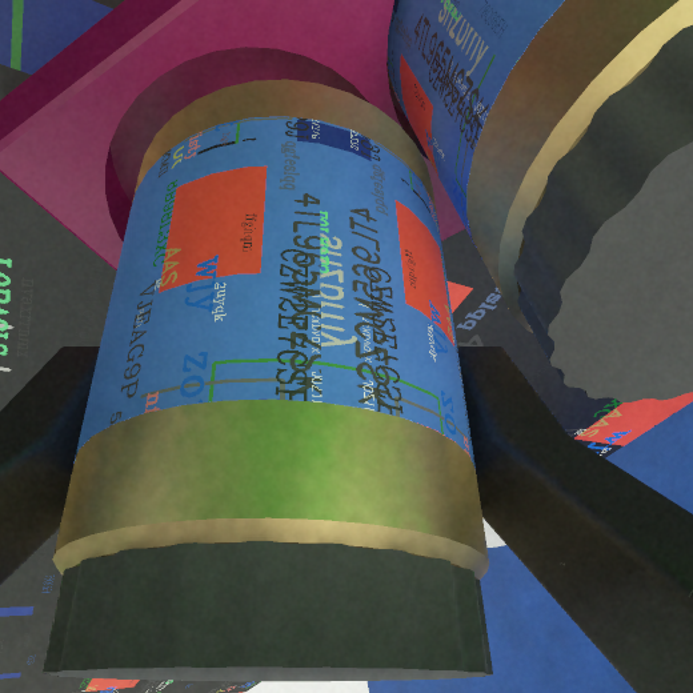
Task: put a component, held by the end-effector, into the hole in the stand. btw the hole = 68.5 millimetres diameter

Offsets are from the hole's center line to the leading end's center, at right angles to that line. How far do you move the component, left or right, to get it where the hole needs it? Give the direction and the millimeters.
6.7 mm left

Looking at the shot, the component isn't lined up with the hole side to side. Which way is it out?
Right

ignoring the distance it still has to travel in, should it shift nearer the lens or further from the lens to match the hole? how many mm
further from the lens, 2.9 mm

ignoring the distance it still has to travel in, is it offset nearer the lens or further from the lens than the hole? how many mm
nearer the lens, 2.9 mm

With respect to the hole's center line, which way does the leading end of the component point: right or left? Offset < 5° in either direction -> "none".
Right

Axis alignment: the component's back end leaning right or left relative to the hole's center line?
Left

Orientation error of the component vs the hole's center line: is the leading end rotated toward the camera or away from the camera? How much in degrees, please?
Toward, 6.4°
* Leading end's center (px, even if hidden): [287, 215]
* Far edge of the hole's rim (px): [278, 304]
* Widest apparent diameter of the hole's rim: 288 px
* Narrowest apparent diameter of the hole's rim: 258 px
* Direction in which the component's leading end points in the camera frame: [0.00, -0.88, 0.48]
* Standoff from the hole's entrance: 10.9 mm
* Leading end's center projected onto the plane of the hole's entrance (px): [280, 188]
